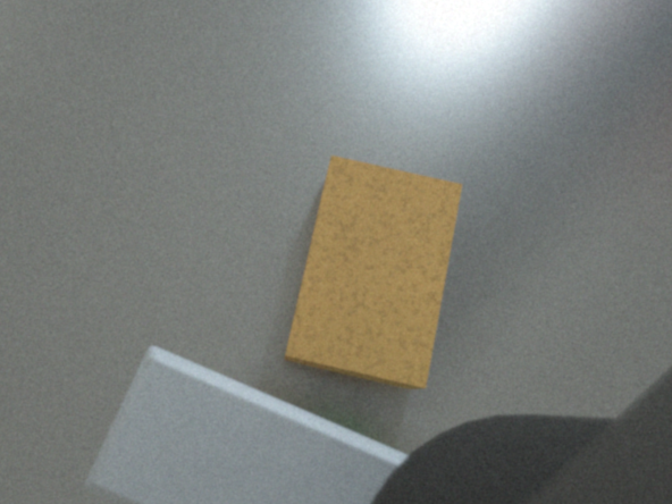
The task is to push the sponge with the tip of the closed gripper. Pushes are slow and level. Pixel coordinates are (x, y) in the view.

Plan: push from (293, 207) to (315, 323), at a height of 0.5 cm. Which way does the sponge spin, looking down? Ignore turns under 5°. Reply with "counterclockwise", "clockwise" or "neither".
counterclockwise
